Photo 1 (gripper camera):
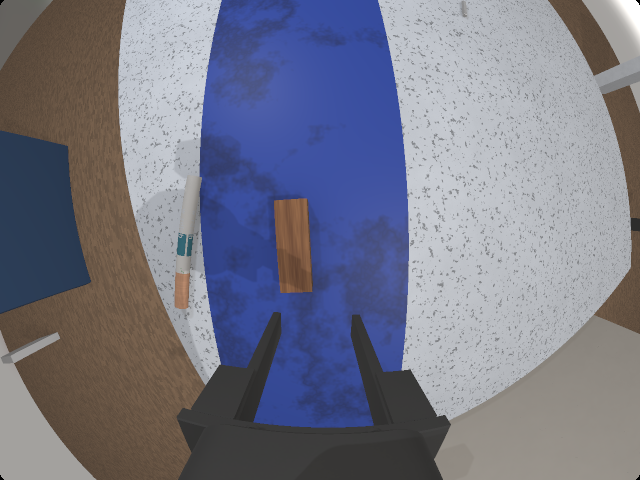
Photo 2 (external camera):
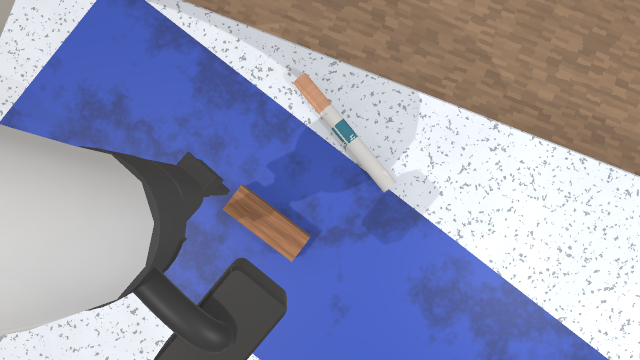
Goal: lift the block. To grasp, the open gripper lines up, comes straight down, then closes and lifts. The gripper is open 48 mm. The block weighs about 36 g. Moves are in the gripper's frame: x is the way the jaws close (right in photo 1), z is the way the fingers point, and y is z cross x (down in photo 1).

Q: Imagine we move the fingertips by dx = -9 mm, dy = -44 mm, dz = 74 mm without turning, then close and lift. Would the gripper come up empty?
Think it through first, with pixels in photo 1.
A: Open fingertips: [283, 246] and [334, 248]
Their height above the table: 7 mm
Way in: a finger hits the block at [280, 257].
Answer: Yes

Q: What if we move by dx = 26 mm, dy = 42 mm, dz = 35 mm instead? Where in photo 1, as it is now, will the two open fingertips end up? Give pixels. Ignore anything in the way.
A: [317, 350] and [371, 350]

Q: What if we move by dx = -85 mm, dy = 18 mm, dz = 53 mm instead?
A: [204, 310] and [250, 315]
